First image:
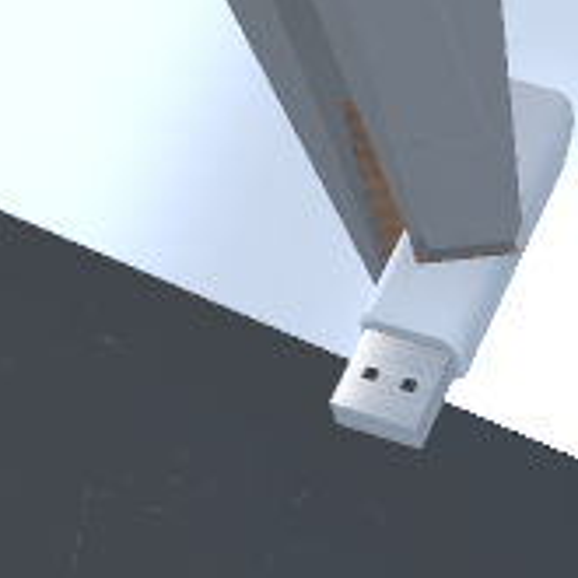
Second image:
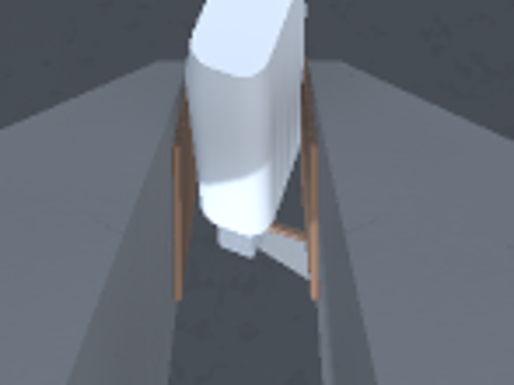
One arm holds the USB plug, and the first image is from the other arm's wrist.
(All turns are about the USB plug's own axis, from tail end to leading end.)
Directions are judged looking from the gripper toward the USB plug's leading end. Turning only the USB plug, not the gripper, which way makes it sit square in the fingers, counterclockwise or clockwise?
Counterclockwise
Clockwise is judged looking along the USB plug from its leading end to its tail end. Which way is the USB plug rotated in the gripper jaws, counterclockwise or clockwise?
Counterclockwise
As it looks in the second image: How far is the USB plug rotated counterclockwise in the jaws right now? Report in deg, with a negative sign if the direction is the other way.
-21
